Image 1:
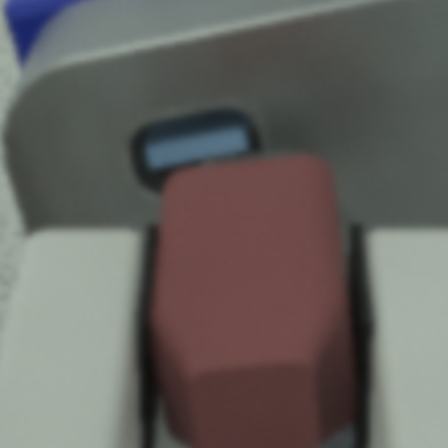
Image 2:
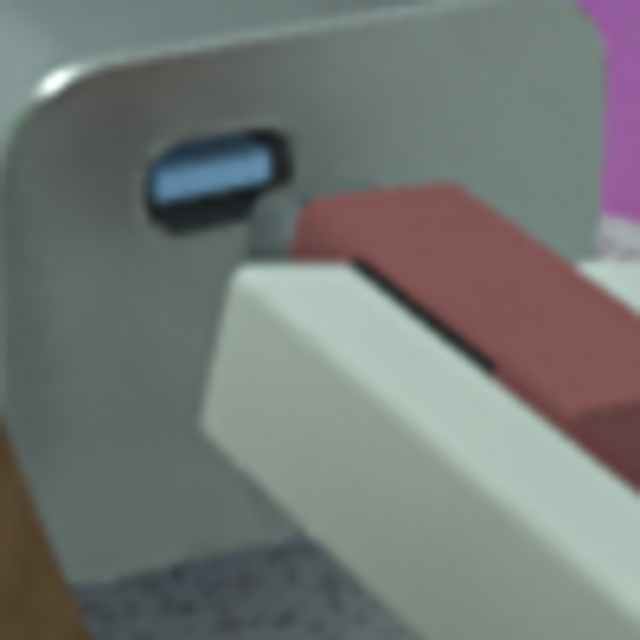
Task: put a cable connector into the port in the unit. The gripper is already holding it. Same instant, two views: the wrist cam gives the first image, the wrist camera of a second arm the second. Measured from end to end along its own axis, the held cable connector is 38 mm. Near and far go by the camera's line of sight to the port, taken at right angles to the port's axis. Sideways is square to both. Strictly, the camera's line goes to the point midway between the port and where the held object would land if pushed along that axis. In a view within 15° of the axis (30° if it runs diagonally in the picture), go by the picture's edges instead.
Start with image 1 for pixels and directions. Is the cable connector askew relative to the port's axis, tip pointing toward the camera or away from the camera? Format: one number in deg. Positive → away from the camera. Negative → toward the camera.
-1

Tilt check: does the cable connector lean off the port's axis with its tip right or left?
Left

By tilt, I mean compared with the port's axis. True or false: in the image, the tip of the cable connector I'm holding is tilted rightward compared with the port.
False

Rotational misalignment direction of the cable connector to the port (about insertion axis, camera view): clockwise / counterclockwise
clockwise

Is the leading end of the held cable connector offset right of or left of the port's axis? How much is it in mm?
Right, 5.5 mm

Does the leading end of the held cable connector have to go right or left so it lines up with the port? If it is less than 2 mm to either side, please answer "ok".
Left

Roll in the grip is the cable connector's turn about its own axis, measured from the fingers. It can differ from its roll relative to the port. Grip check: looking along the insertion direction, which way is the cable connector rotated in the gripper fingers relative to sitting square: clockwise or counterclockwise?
Counterclockwise

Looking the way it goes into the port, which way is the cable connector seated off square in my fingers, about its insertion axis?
Counterclockwise
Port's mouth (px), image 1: (195, 152)
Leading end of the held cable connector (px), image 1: (254, 186)
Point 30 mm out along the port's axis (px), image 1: (172, 303)
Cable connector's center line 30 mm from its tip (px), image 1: (254, 358)
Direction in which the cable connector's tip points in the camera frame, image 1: [0.02, -0.50, 0.86]
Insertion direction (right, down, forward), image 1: [0.05, -0.48, 0.87]
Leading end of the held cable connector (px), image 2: (314, 223)
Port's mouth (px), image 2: (219, 181)
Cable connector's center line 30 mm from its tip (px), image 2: (546, 404)
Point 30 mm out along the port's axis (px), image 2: (429, 347)
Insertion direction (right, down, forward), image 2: [-0.45, -0.35, 0.82]
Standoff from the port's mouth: 5.1 mm
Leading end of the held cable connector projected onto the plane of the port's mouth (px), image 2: (281, 197)
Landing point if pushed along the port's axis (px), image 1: (256, 164)

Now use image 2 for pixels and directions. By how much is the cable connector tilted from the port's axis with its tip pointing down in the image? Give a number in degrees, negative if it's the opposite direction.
0
